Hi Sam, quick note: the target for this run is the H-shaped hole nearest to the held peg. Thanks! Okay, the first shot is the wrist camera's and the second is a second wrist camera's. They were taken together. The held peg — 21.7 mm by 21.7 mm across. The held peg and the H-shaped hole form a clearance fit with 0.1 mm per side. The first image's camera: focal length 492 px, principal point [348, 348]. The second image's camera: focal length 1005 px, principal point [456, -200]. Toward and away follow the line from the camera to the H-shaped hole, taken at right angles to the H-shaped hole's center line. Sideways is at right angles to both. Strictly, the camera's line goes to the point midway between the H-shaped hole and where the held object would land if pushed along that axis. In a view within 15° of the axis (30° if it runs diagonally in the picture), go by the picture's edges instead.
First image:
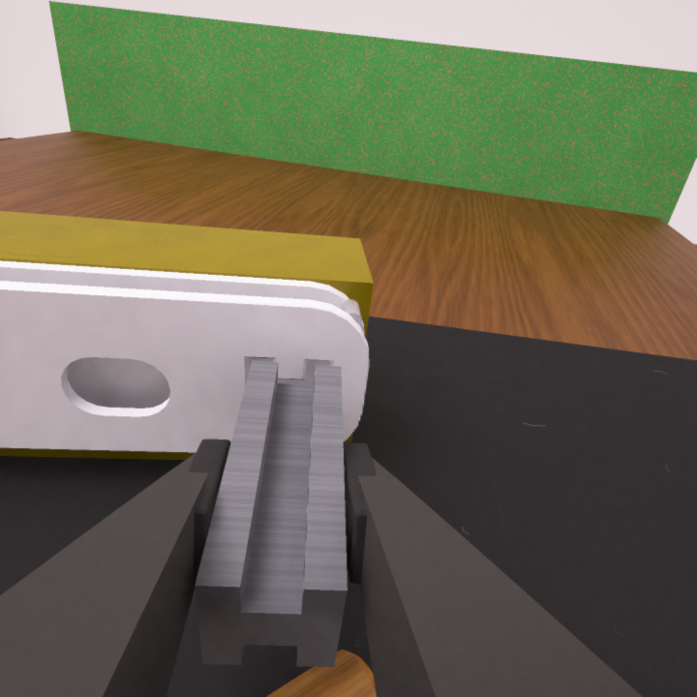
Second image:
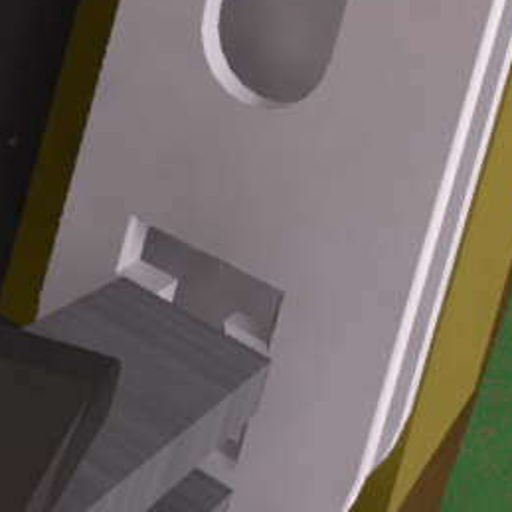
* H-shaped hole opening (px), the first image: [288, 394]
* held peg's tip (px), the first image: [294, 398]
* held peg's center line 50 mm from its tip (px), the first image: [275, 580]
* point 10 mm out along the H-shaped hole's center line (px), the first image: [287, 417]
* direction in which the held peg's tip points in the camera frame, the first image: [-0.03, -0.53, 0.85]
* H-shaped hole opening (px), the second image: [181, 339]
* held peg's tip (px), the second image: [169, 405]
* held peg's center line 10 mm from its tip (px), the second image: [112, 448]
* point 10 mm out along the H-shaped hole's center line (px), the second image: [130, 378]
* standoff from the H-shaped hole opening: 8.4 mm
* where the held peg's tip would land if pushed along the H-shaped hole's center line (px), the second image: [209, 370]
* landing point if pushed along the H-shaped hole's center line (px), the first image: [295, 380]
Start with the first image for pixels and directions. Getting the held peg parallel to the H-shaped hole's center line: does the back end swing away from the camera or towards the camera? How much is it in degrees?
towards, 1 degree
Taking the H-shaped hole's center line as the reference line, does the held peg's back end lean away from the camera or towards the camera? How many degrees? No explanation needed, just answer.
away, 1 degree
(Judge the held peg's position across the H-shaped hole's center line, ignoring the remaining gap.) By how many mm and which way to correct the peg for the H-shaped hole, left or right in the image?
1.8 mm left
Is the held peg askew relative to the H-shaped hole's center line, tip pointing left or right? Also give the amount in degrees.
right, 3 degrees
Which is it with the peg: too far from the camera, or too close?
Too close to the camera, 4.9 mm.
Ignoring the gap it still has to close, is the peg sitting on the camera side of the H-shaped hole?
Yes
